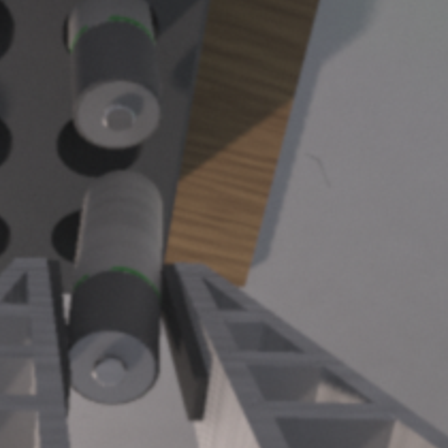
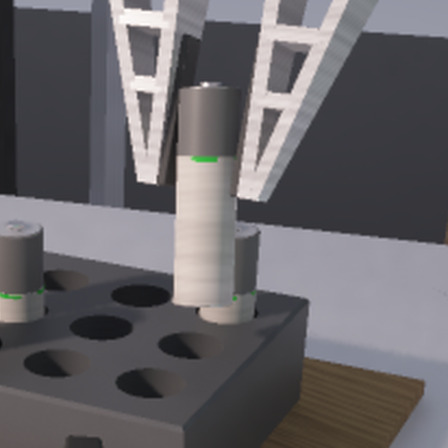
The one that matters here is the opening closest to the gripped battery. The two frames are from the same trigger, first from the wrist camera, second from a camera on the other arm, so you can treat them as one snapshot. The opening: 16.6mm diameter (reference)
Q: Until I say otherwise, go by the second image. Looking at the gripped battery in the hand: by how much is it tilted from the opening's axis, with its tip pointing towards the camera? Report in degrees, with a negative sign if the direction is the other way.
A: +16
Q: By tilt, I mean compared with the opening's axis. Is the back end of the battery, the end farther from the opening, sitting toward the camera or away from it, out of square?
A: Away from it
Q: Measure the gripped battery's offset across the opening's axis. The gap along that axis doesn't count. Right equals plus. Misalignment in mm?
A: 2.4 mm
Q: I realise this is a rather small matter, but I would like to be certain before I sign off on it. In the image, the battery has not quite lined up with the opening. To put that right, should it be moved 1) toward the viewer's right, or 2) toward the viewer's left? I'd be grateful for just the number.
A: 2
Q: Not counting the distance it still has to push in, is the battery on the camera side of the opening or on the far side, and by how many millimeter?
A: On the camera side, 4.6 mm.
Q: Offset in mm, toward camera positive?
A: 4.6 mm
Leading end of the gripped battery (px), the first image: [123, 204]
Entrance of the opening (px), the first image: [99, 144]
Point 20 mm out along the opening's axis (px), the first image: [105, 217]
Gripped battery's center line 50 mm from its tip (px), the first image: [110, 367]
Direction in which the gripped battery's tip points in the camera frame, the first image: [0.10, -0.55, 0.83]
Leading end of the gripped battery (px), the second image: [202, 304]
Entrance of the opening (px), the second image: [190, 345]
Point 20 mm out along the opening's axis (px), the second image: [194, 269]
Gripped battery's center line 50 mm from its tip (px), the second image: [210, 88]
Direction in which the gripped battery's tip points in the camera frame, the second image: [-0.01, 0.97, 0.26]
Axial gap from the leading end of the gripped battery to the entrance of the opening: 12.9 mm
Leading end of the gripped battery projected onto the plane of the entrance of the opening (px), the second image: [200, 353]
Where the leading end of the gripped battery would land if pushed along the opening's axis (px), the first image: [118, 159]
